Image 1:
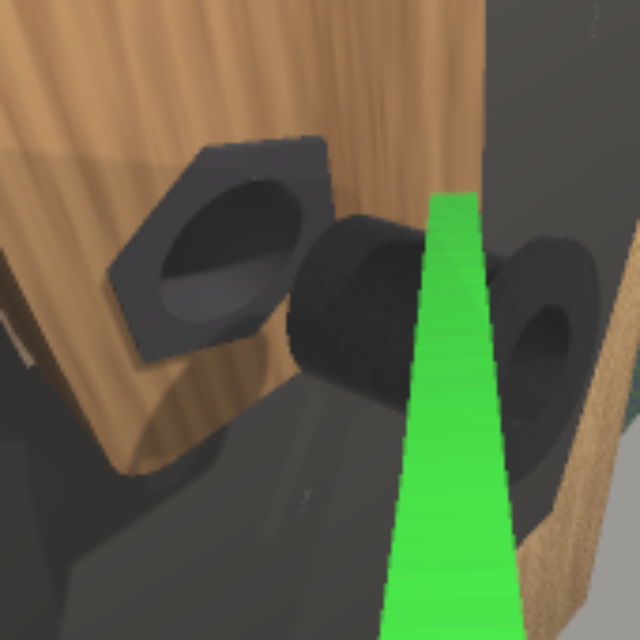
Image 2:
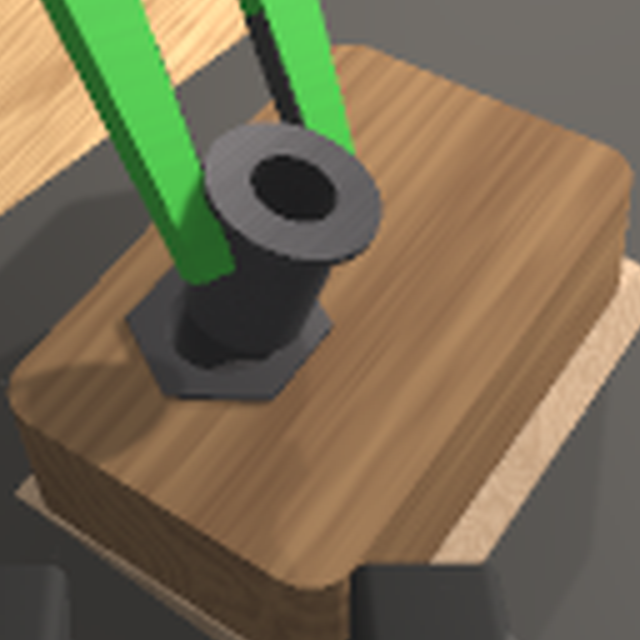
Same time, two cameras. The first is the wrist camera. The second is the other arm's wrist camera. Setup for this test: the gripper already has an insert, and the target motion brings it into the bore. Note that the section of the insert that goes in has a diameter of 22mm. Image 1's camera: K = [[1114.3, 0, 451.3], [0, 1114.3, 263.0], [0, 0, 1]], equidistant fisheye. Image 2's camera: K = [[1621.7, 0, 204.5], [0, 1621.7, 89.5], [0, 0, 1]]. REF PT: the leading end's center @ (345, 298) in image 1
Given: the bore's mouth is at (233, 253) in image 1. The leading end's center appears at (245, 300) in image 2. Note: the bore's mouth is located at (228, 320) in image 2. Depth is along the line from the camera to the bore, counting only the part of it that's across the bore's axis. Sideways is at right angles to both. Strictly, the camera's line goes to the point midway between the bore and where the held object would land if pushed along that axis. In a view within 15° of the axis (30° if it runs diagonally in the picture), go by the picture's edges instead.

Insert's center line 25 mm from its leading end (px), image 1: (513, 356)
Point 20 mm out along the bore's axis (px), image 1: (328, 349)
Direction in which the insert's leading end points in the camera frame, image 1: [-0.82, -0.25, 0.51]
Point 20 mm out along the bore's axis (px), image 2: (216, 248)
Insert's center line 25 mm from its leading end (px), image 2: (287, 202)
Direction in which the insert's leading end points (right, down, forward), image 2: [-0.26, 0.72, 0.65]
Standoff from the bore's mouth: 13.6 mm
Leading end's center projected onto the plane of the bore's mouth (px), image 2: (252, 348)
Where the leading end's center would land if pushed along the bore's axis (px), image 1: (281, 236)
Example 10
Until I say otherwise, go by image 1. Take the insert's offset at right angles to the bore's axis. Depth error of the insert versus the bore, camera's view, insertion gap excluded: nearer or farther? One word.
farther
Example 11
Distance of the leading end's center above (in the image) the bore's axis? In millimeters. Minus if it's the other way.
5.9
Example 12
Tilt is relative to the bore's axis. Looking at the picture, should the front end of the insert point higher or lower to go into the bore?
higher
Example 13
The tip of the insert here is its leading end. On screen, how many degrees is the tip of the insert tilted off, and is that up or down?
19°, down
